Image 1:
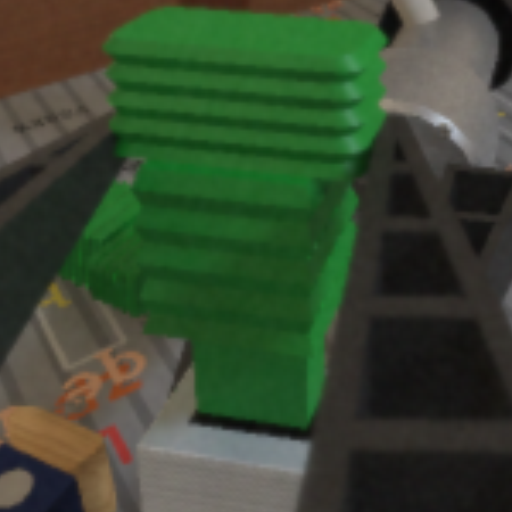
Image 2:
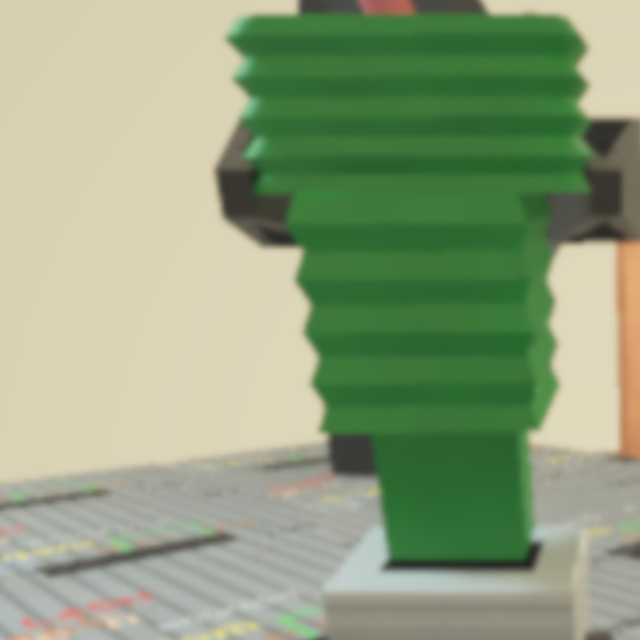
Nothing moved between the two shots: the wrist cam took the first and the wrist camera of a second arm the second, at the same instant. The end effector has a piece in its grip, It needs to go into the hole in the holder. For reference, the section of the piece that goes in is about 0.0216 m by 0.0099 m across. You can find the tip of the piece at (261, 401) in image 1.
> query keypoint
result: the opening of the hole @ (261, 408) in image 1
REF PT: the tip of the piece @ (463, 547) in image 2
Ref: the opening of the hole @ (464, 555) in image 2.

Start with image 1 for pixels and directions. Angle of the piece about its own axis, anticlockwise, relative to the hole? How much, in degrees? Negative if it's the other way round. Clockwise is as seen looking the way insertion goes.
0
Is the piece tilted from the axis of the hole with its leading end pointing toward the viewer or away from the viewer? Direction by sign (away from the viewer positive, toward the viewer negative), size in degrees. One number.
0
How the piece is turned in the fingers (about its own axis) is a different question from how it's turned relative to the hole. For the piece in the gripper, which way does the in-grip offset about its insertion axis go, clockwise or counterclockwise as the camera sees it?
clockwise
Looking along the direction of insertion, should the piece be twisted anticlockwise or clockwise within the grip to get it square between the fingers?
anticlockwise
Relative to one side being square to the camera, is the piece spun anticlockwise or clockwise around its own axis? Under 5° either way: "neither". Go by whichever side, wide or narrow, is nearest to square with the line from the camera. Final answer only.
Clockwise
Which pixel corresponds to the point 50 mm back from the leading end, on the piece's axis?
(252, 161)
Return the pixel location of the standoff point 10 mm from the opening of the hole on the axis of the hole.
(259, 364)
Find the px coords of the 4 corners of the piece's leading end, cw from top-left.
(220, 377), (321, 392), (305, 428), (199, 411)
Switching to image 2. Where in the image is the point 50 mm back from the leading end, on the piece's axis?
(433, 219)
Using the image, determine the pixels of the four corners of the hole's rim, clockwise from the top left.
(404, 542), (538, 542), (529, 569), (385, 569)
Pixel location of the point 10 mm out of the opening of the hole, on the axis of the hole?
(459, 497)
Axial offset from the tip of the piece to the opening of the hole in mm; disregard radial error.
1 mm
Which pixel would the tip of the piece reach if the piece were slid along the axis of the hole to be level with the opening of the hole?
(464, 555)
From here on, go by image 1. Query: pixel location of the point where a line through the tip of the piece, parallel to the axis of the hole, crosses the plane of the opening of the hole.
(261, 408)
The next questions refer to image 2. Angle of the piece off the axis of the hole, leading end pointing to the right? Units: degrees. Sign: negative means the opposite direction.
0
